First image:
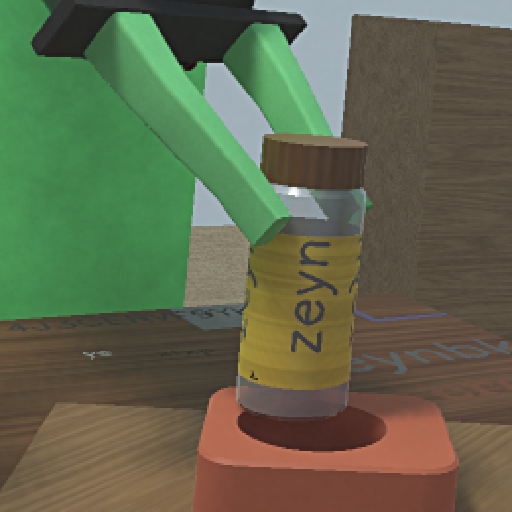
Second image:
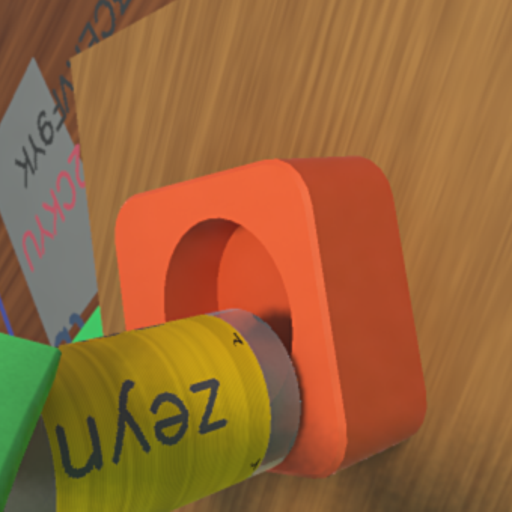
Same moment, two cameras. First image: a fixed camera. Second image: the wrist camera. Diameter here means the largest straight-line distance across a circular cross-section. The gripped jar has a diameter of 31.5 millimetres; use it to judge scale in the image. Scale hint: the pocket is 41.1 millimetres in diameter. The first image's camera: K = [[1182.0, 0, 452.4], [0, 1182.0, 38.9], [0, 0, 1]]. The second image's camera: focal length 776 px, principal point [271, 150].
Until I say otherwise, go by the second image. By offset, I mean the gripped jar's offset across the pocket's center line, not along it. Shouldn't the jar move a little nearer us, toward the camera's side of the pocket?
No

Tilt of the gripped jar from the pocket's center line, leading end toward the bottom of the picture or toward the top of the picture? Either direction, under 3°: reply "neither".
neither

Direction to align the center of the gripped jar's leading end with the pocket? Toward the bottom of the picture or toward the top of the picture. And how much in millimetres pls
Up, 14.8 mm

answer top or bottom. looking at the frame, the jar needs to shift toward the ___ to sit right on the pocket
top
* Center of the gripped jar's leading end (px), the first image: [291, 405]
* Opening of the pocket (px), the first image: [312, 424]
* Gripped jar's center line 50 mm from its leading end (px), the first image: [307, 231]
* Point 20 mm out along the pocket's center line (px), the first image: [319, 351]
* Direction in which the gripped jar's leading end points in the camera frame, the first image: [-0.09, 1.00, 0.01]
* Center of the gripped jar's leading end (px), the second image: [250, 385]
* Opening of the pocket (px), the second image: [222, 316]
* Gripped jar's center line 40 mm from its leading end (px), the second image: [71, 442]
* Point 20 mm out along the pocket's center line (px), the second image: [142, 334]
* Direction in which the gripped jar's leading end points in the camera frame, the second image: [0.72, -0.02, 0.70]
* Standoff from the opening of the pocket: 0.2 mm
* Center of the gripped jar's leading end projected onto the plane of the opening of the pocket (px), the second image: [251, 385]
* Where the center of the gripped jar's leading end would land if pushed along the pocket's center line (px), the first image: [291, 406]
